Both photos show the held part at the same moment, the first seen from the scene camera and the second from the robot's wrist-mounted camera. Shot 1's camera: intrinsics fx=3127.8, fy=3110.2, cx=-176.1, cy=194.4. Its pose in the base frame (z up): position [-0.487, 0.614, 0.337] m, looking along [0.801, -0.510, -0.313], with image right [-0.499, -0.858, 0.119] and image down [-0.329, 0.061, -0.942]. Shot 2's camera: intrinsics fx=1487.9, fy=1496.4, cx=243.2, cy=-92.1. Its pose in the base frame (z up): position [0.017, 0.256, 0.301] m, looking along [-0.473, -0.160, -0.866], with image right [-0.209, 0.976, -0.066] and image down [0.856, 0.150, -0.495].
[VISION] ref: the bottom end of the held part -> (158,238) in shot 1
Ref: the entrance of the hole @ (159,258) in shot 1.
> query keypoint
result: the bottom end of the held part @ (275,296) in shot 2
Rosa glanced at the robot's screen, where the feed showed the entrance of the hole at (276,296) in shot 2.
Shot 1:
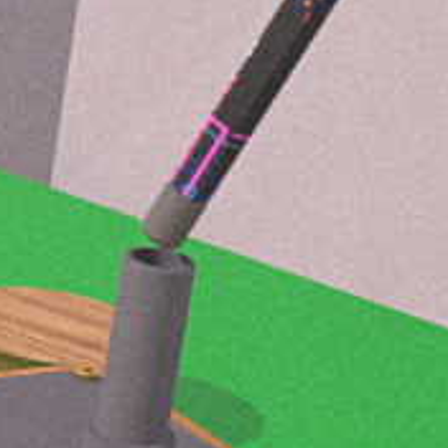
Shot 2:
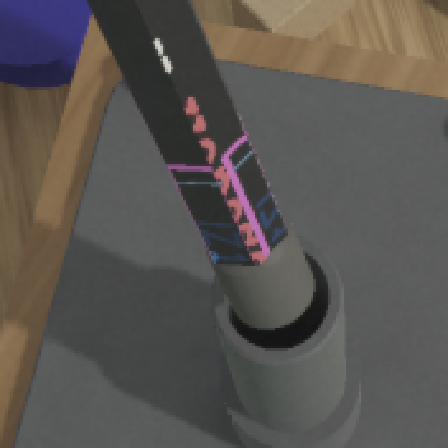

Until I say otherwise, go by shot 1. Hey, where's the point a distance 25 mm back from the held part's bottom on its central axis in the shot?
(223,137)

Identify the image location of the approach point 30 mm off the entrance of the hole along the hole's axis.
(183,115)

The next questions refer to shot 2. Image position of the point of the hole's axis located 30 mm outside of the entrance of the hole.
(261,207)

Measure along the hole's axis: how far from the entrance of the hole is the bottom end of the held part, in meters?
0.0038 m

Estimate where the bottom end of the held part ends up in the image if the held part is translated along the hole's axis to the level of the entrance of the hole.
(276,305)

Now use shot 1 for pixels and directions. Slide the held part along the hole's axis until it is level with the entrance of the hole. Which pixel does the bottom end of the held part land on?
(155,256)

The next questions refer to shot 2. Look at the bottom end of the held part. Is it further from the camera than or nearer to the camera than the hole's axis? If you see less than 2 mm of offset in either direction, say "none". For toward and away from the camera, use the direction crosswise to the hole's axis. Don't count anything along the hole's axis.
none

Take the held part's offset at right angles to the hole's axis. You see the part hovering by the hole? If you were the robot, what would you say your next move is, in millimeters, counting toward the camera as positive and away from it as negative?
-1.0 mm

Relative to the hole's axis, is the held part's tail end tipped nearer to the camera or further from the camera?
further

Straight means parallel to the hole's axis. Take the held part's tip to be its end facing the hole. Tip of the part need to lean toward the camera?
No

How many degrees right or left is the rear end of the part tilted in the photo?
9° left.
